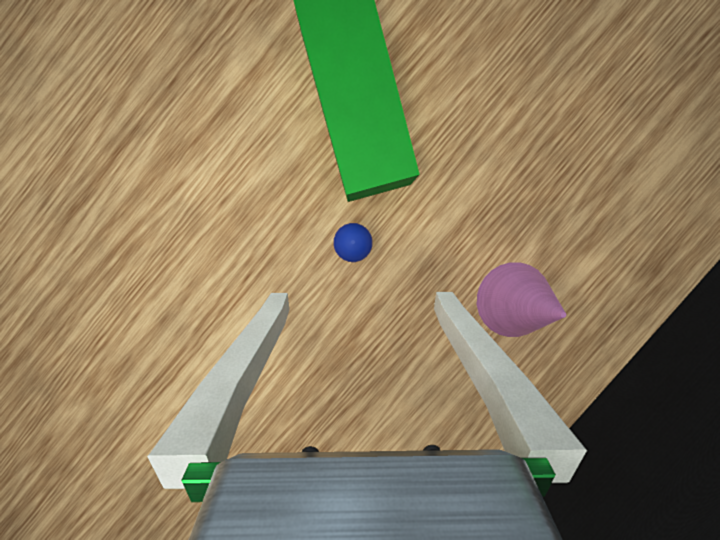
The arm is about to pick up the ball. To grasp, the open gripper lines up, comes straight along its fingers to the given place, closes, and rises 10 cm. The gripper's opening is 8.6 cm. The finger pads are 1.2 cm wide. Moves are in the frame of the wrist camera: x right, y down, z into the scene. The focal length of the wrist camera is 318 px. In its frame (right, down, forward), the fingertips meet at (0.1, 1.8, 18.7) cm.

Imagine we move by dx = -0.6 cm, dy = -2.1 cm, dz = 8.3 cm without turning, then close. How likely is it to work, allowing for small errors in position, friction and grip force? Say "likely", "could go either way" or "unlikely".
unlikely
